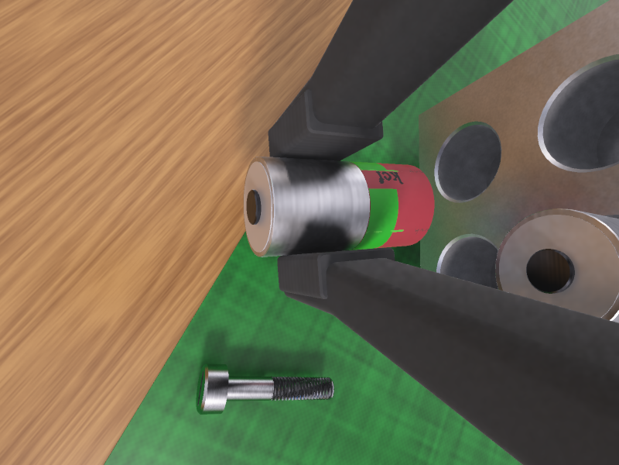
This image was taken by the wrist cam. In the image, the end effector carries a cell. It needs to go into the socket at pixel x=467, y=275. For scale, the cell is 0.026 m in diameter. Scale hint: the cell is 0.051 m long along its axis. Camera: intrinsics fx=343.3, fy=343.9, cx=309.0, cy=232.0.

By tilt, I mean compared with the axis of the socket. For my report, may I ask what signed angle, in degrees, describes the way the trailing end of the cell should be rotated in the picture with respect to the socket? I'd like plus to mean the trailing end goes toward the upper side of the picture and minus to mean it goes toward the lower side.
+8°
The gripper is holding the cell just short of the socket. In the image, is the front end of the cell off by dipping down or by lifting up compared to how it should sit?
up
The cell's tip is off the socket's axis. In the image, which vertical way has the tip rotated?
Up
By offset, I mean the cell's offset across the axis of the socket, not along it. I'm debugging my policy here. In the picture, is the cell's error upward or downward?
Upward
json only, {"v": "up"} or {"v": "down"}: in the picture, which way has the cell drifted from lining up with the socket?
{"v": "up"}
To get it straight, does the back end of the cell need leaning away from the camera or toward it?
Away from the camera
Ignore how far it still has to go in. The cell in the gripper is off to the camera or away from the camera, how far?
Away from the camera, 6.9 mm.
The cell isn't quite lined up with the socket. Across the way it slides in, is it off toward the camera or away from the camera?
away
